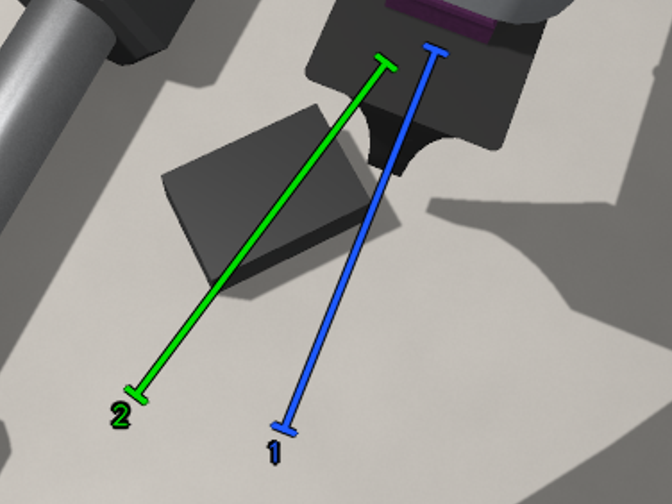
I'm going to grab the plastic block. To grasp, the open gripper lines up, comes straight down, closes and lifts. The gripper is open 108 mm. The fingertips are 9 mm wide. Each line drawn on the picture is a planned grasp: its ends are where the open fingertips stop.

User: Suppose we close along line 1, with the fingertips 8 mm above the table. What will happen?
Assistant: A finger catches its edge, and pushes it aside.
